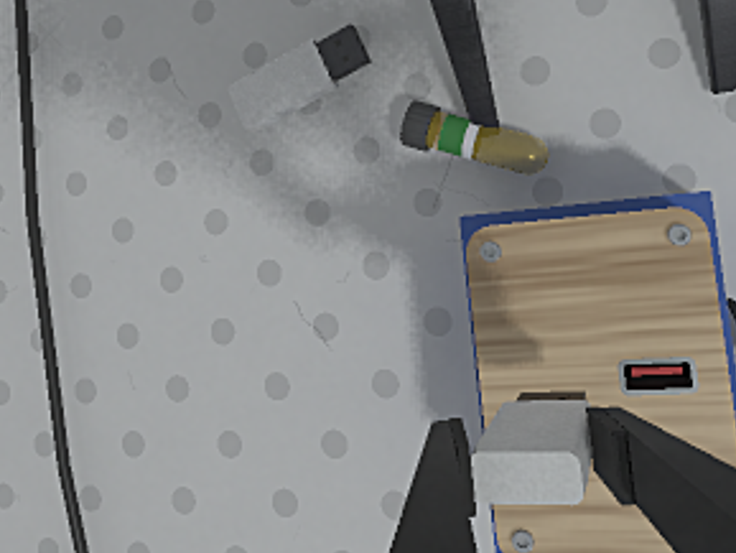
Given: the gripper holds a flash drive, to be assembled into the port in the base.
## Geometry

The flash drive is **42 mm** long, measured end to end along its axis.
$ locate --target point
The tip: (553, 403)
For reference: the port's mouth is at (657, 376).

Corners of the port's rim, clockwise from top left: (623, 365), (689, 362), (693, 388), (626, 390)
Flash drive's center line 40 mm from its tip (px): (526, 473)
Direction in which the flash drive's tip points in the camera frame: [0.33, 0.04, 0.94]
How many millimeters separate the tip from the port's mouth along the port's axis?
Unclear from nearly end-on: about 12 to 31 mm. A look from the side would help.
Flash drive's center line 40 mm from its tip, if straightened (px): (534, 466)
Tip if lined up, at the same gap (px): (663, 393)
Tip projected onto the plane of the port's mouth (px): (558, 386)
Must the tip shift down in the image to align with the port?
No
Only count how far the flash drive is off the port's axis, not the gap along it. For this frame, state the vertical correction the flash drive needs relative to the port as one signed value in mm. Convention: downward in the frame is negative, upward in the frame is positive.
+3.1 mm
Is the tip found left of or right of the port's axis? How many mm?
Left, 19.1 mm
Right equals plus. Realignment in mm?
19.1 mm
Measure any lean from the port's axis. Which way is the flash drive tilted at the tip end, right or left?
Right
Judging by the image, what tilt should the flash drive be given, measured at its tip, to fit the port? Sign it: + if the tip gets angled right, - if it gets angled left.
-2°
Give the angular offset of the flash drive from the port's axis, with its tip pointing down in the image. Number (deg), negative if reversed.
-2
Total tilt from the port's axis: 2°
